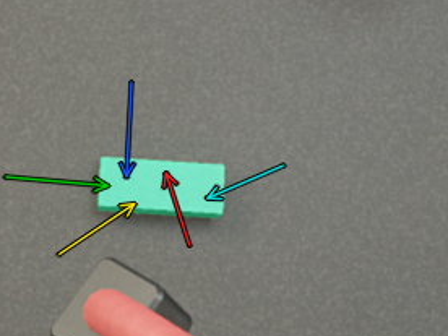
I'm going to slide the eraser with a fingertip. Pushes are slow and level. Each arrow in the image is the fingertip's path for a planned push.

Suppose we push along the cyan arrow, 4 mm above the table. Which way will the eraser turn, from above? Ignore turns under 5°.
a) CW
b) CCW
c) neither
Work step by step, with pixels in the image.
The push goes from [283, 165] to [207, 198].
In the image, it goes mostly left.
The center of mass is at [160, 188].
The push's line passes below the center of mass.
Pushing left, below the center of mass, turns it clockwise.
Answer: a
